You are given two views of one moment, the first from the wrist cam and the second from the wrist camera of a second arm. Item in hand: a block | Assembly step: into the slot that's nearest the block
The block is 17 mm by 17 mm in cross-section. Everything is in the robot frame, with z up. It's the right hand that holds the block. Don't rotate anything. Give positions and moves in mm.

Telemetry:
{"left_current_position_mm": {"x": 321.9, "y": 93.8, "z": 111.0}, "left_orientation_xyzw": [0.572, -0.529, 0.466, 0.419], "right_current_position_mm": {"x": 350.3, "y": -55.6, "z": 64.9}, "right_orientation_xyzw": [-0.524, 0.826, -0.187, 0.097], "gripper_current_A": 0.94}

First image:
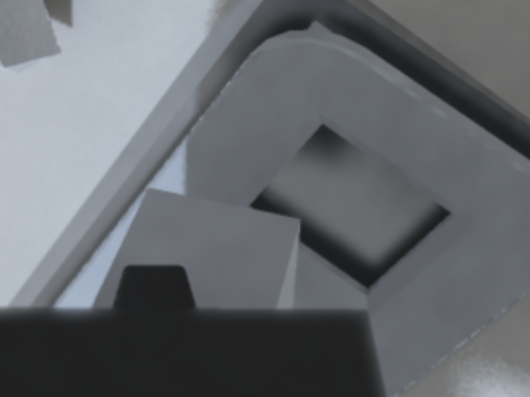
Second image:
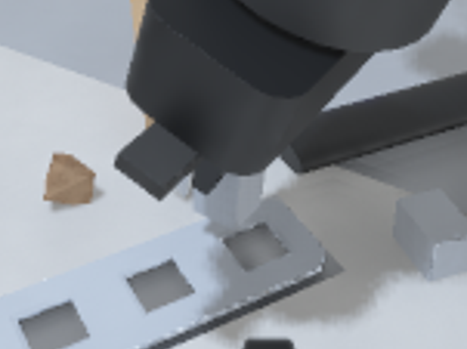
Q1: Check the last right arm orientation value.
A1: [-0.524, 0.826, -0.187, 0.097]
